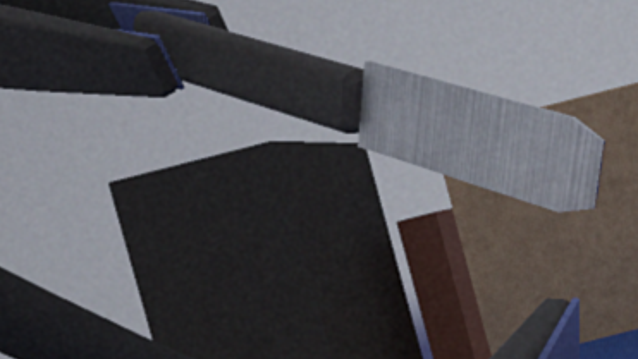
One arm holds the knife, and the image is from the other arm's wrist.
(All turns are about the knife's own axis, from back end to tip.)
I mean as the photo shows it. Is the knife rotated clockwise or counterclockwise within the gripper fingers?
clockwise
